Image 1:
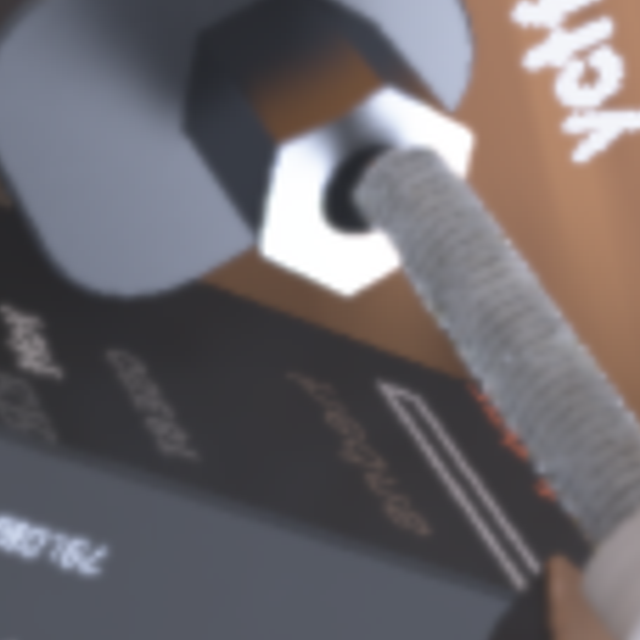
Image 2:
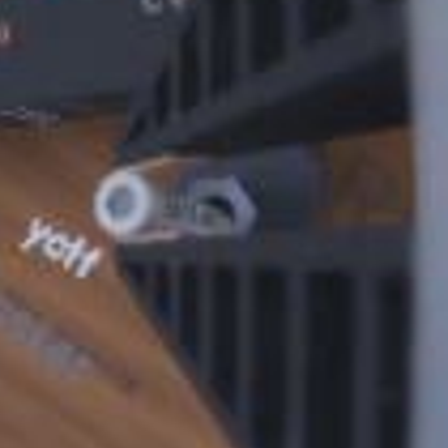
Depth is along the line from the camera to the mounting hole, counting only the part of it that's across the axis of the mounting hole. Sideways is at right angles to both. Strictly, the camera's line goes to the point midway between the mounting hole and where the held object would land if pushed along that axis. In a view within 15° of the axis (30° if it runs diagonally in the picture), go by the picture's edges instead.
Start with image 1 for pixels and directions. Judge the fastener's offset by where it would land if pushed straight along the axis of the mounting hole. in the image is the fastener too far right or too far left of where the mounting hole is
too far right

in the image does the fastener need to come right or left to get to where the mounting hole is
left

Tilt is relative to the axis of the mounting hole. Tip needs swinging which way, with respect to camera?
Away from the camera.

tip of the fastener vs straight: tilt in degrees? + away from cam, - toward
-16°
